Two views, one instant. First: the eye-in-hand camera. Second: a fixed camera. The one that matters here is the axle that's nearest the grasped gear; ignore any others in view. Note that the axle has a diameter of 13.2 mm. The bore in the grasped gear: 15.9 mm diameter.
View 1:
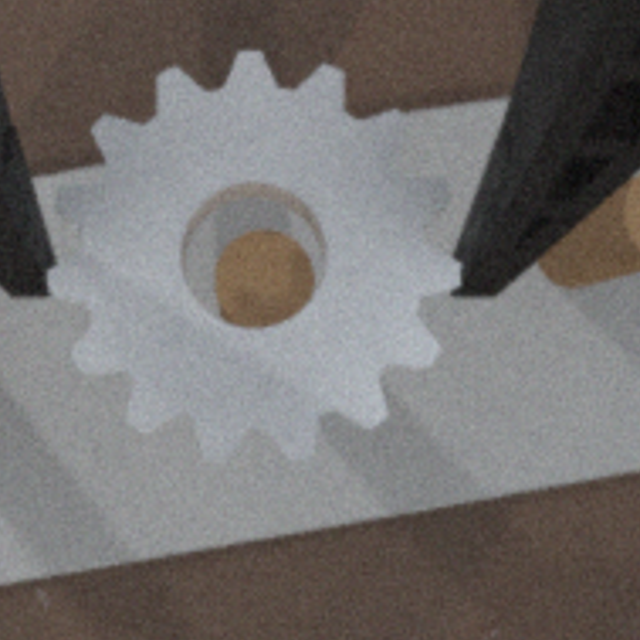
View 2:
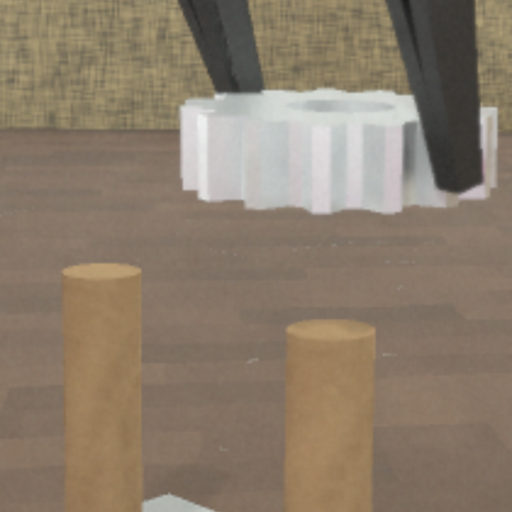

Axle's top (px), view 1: (264, 279)
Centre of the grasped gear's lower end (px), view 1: (253, 265)
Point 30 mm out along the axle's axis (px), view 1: (270, 260)
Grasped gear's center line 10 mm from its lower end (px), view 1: (253, 256)
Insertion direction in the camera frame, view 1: [0.00, -0.08, 1.00]
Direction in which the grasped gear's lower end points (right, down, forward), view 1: [0.01, -0.05, 1.00]
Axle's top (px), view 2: (331, 329)
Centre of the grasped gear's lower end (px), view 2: (339, 184)
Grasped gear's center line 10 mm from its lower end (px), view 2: (340, 116)
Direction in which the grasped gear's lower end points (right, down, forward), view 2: [-0.03, 0.98, 0.19]
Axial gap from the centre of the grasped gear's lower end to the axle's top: 22.0 mm
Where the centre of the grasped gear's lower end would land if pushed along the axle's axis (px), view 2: (337, 331)
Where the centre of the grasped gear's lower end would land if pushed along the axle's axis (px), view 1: (251, 278)
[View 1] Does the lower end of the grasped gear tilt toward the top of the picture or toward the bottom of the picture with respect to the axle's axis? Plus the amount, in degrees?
1 deg down
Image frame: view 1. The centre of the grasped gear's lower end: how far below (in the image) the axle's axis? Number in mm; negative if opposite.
-0.1
